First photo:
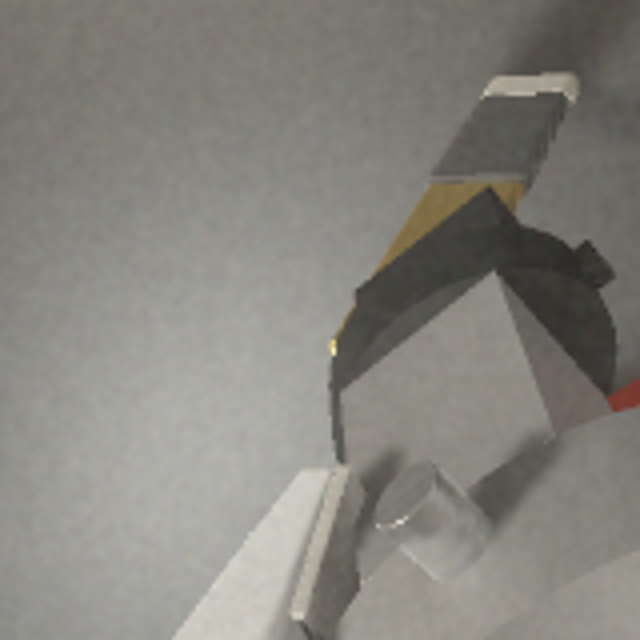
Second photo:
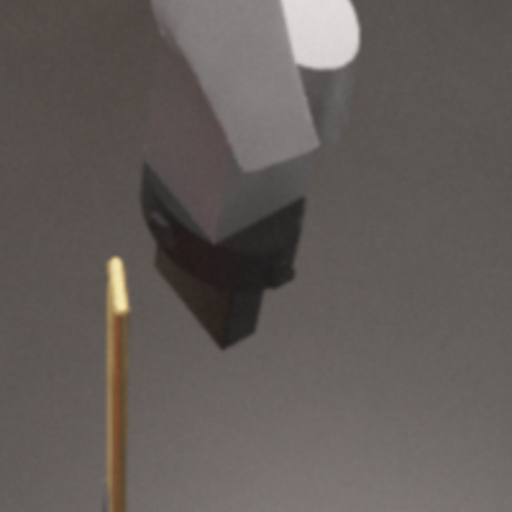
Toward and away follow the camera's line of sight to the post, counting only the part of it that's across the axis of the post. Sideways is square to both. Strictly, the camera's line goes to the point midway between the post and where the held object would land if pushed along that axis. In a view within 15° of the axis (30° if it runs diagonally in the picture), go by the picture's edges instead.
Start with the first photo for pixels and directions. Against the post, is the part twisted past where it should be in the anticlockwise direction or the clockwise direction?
anticlockwise

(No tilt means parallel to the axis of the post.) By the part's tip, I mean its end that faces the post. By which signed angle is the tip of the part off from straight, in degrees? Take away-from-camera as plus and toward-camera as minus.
+13°

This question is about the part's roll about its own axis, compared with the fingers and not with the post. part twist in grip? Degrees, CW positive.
-31°

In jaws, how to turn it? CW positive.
+31°

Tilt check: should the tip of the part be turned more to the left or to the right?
right

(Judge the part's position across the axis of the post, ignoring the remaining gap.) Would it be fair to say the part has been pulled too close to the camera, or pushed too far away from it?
pulled

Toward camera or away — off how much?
18 mm toward the camera.
